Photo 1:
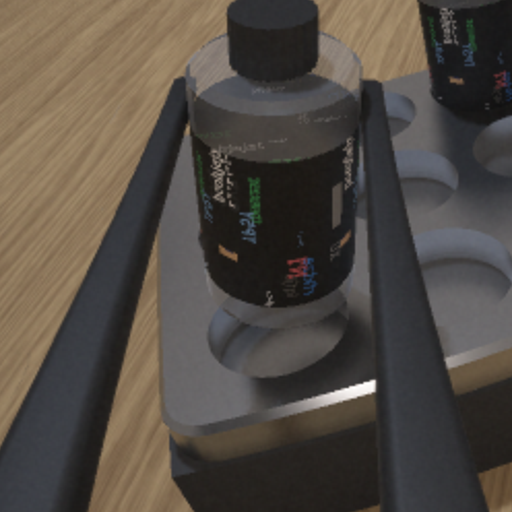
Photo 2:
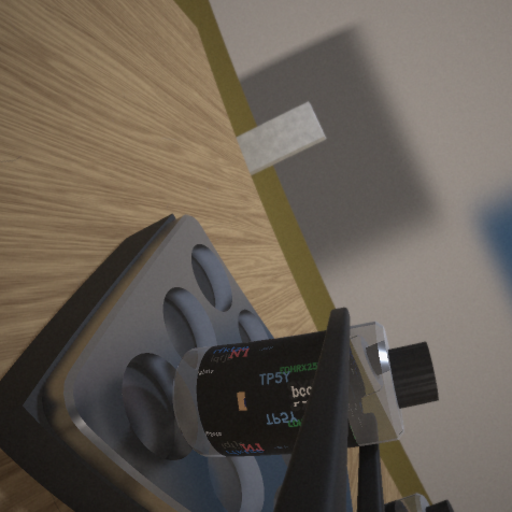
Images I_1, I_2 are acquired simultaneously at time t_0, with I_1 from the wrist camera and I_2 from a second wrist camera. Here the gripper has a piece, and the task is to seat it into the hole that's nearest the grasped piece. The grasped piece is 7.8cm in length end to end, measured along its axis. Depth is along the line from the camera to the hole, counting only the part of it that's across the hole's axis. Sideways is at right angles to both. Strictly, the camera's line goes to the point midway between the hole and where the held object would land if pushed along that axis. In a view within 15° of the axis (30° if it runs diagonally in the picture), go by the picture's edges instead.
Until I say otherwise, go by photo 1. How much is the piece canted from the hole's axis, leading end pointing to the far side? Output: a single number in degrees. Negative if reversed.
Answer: +6
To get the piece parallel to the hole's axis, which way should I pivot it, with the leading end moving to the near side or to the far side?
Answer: Near side
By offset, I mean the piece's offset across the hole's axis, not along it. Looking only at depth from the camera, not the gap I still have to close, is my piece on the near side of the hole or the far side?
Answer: It's on the far side.
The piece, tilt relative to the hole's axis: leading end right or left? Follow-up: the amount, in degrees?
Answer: 11 degrees left
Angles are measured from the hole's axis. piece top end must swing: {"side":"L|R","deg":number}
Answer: {"side":"L","deg":11}
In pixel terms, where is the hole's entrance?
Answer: [277, 322]
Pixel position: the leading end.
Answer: [280, 279]
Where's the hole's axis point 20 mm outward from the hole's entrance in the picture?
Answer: [258, 269]
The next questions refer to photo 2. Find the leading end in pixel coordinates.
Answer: [199, 402]
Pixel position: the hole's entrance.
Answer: [162, 405]
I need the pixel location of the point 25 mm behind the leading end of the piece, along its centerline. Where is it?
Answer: [266, 397]
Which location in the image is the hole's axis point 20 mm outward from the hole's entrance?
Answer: [207, 393]
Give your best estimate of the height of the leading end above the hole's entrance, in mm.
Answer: 13
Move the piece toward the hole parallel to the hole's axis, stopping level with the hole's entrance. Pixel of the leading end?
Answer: [171, 410]
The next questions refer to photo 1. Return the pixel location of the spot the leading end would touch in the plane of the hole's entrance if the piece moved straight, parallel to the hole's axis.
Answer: [291, 313]
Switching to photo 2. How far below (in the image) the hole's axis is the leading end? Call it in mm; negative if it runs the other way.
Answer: +2
